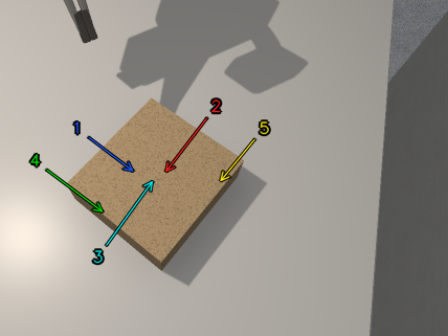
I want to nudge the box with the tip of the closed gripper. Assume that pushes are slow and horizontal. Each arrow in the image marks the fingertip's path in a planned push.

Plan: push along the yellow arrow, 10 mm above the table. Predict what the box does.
It slides, and turns clockwise by about 10° (seen from above).
